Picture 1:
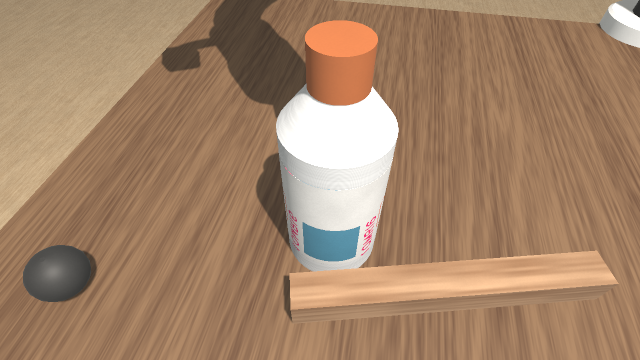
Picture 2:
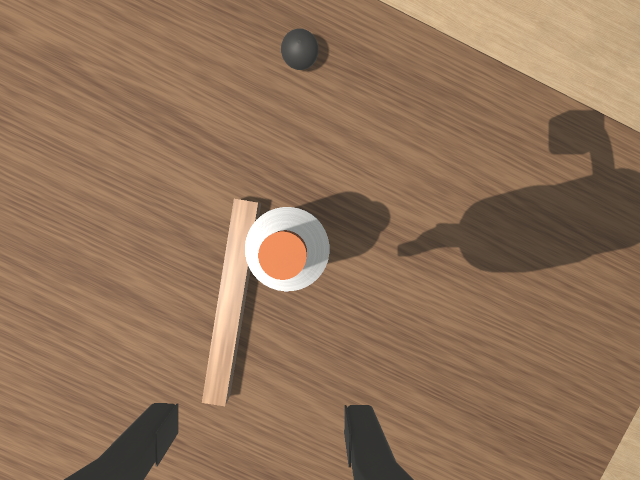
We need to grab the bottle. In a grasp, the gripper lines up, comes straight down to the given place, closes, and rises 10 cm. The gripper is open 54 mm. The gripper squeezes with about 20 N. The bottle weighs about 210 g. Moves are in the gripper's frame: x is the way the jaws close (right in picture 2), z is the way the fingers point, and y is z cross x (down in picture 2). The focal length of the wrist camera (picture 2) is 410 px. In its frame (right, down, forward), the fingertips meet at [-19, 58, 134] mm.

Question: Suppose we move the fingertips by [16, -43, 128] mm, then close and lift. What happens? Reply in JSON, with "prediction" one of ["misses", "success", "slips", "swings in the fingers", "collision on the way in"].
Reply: {"prediction": "collision on the way in"}

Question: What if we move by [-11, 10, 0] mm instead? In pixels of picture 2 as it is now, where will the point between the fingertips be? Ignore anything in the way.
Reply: [229, 448]

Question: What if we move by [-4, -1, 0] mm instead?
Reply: [249, 414]

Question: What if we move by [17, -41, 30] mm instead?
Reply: [316, 280]

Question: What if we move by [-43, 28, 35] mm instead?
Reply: [168, 440]

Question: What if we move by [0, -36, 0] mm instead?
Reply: [262, 309]

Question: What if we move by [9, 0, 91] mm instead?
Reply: [298, 336]
